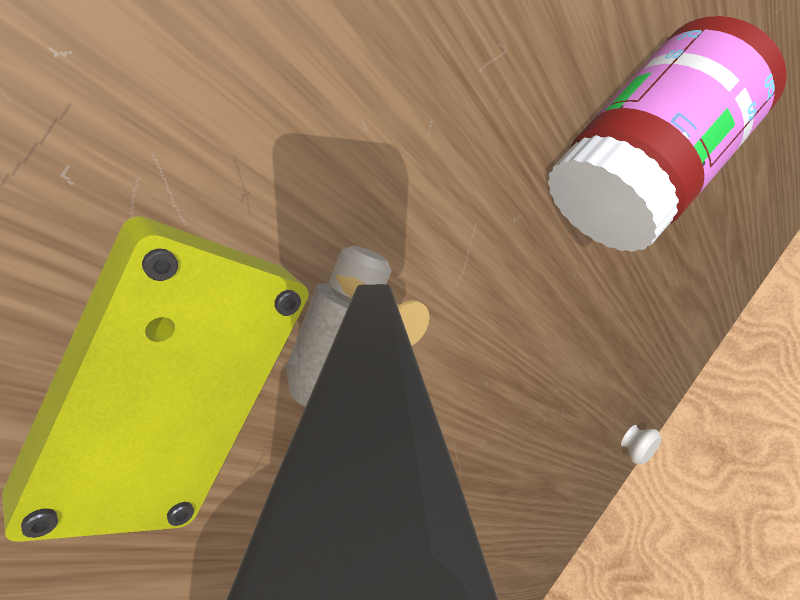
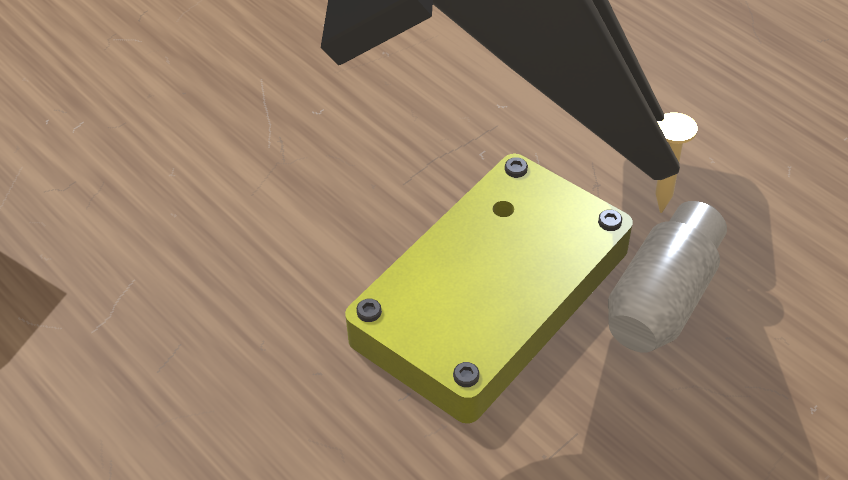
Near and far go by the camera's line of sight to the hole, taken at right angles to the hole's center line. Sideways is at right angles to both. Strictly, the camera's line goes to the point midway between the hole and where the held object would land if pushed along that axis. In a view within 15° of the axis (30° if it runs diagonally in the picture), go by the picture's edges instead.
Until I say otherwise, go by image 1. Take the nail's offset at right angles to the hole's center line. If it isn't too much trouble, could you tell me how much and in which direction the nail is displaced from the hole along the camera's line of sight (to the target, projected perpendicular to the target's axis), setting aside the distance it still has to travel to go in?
20.7 mm away from the camera
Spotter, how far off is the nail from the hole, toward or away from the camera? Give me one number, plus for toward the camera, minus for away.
-20.7 mm
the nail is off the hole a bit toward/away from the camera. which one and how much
away, 20.7 mm
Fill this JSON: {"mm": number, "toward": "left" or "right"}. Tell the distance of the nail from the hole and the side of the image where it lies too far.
{"mm": 38.0, "toward": "right"}
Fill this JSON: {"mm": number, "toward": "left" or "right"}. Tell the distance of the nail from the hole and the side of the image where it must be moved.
{"mm": 38.0, "toward": "left"}
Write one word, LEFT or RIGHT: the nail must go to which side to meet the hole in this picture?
LEFT
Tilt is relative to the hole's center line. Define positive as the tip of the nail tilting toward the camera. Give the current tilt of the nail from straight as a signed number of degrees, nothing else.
-3
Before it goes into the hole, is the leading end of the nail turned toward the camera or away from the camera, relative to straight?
away
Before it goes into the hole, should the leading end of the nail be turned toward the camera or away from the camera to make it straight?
toward
